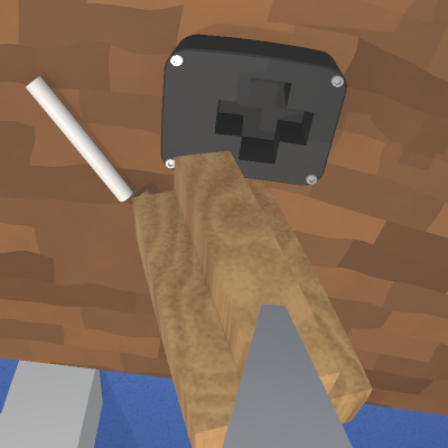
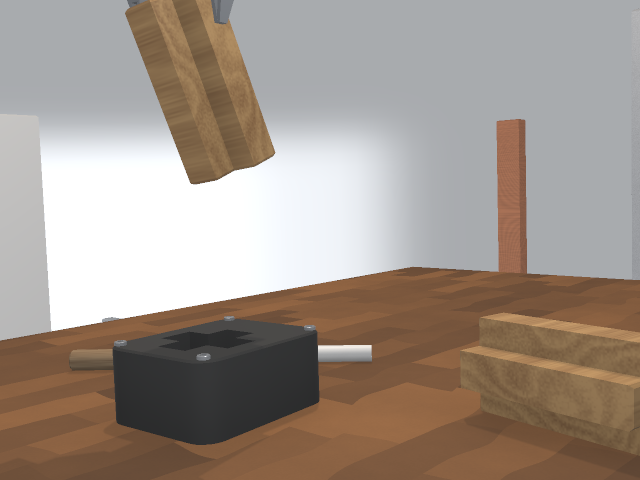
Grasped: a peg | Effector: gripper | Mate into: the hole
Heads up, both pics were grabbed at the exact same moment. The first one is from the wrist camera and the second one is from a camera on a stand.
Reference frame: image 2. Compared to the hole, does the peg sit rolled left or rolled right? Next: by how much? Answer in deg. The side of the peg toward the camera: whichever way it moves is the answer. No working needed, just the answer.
right, 2 degrees
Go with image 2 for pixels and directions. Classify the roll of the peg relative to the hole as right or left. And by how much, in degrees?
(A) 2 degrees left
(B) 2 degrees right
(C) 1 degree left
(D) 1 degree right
B
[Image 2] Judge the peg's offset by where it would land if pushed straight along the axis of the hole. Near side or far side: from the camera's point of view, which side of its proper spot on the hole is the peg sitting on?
Far side
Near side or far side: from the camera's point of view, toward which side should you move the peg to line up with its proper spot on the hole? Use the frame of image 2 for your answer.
Near side
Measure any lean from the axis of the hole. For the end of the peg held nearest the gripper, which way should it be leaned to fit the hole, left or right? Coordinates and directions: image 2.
right
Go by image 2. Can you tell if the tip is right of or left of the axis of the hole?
right
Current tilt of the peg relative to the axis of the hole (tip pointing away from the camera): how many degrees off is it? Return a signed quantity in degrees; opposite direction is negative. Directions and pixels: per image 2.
10
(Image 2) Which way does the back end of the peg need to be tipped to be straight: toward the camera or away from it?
The back end needs to be tipped away from the camera.
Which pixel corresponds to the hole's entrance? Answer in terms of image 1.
(263, 122)
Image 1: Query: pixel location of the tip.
(198, 205)
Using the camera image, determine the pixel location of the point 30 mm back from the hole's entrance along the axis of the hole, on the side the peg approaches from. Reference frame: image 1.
(264, 149)
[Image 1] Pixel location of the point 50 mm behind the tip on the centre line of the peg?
(245, 325)
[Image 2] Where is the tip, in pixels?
(232, 168)
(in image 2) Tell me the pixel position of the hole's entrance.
(207, 339)
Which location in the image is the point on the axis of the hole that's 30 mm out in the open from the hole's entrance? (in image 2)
(204, 273)
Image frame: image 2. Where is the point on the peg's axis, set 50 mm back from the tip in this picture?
(194, 64)
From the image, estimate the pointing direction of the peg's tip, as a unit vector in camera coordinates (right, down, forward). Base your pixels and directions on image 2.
[0.31, 0.91, 0.27]
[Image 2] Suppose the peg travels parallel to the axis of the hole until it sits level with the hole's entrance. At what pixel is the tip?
(239, 331)
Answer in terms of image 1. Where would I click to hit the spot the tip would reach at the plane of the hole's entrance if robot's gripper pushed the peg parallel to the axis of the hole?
(216, 118)
